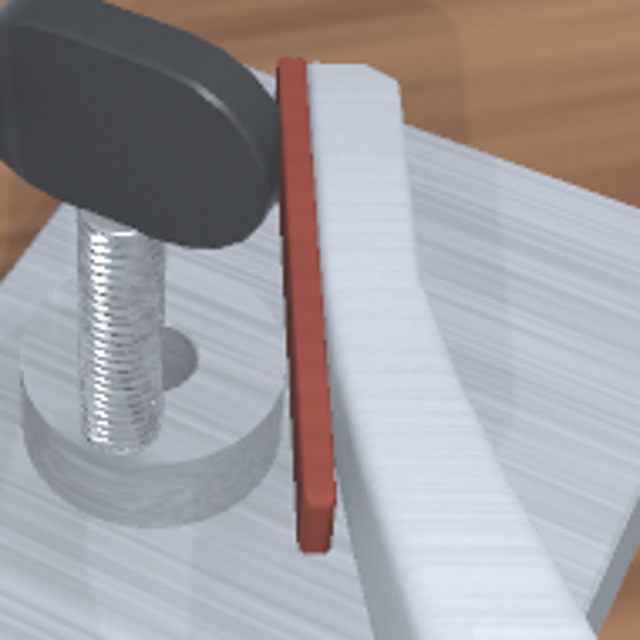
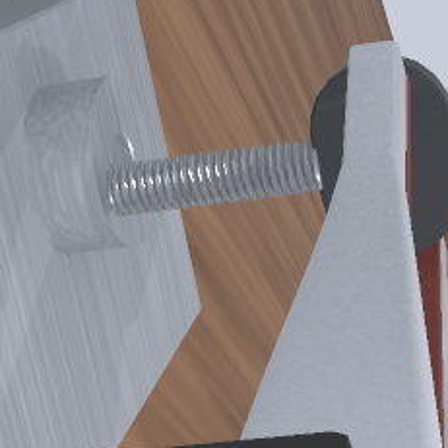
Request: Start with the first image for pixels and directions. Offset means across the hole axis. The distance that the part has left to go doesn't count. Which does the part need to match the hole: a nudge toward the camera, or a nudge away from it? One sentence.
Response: It needs a nudge away from the camera.
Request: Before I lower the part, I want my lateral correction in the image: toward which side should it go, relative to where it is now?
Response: The right.
